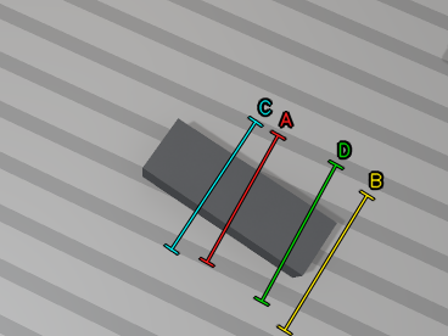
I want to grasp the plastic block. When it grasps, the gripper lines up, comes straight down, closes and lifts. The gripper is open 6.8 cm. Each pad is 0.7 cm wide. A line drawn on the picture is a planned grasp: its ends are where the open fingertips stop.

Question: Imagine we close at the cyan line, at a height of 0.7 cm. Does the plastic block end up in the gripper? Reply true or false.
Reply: true
